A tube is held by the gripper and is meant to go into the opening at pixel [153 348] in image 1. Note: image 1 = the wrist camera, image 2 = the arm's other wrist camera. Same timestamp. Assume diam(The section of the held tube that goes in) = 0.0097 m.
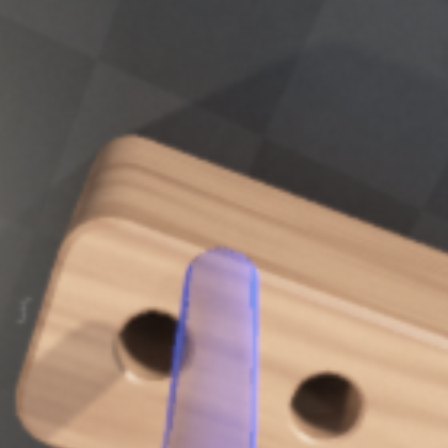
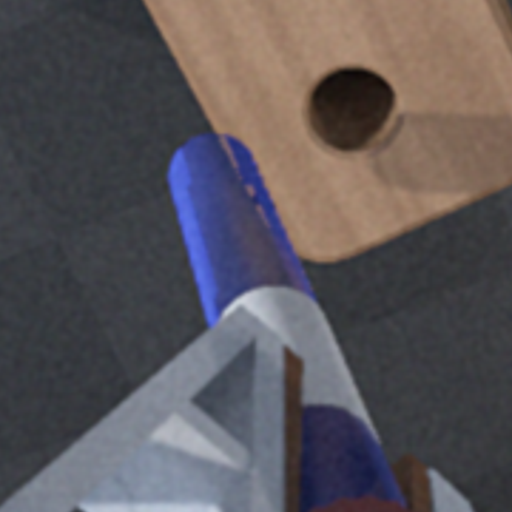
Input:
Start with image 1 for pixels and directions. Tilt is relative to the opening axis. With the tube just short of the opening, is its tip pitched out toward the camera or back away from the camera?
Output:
Out toward the camera

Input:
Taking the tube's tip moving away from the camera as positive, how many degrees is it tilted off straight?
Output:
-8.7°

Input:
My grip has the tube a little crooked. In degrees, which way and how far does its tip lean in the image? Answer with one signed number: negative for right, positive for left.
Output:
-2.2°

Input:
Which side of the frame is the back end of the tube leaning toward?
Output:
Left

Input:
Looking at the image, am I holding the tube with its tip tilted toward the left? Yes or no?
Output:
No

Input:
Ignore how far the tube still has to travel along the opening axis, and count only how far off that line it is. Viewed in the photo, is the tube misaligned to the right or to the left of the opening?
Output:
Right

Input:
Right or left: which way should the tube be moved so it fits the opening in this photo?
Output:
left

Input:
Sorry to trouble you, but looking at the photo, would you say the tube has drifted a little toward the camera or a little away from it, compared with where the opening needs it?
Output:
toward
